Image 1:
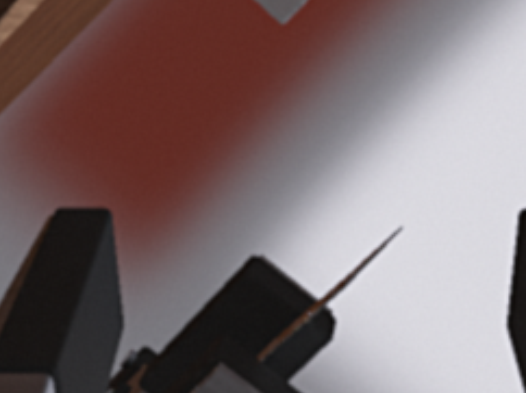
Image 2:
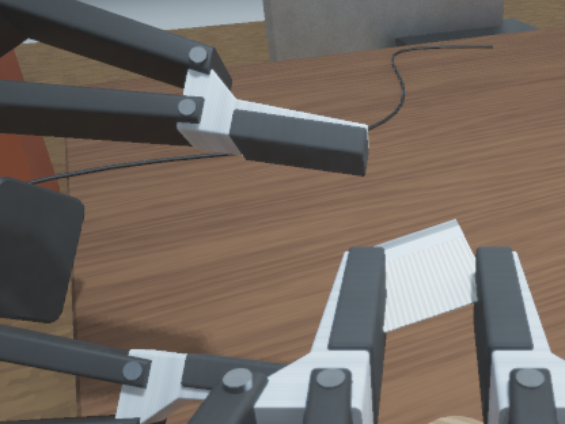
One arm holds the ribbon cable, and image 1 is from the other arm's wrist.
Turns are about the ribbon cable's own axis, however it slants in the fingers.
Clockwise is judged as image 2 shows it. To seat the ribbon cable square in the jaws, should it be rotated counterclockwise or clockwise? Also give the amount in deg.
clockwise, 15 degrees

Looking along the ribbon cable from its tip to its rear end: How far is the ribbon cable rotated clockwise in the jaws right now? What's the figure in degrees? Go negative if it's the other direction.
15

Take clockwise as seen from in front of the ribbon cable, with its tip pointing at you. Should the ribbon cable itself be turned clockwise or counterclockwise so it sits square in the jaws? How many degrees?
counterclockwise, 15 degrees

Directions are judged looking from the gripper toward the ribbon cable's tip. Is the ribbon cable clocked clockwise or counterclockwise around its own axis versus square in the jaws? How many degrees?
counterclockwise, 15 degrees
